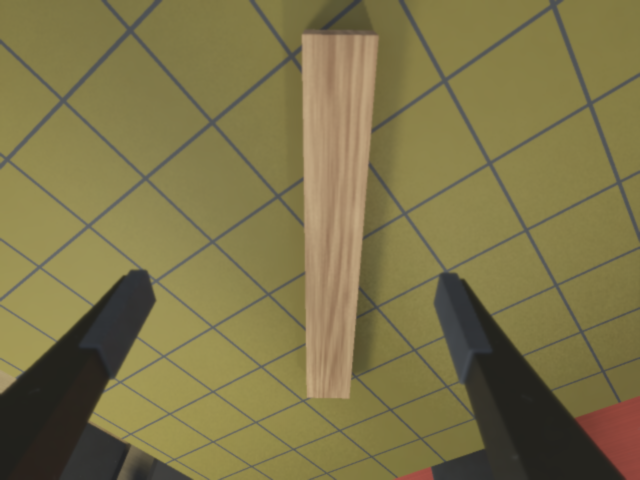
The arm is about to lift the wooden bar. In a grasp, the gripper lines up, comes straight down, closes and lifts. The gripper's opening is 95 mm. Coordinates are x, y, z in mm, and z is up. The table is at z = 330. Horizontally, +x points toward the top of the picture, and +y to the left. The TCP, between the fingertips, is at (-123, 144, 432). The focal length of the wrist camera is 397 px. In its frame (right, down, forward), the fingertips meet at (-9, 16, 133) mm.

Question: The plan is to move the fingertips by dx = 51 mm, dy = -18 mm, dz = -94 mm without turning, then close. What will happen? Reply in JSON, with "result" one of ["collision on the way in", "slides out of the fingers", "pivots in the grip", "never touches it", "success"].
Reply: {"result": "success"}

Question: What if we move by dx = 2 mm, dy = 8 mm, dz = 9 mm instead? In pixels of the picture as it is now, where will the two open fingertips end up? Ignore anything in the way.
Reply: (115, 298) and (418, 302)

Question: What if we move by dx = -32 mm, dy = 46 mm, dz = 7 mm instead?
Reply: (41, 365) and (300, 369)

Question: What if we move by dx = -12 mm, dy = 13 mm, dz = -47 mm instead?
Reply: (167, 238) and (377, 240)
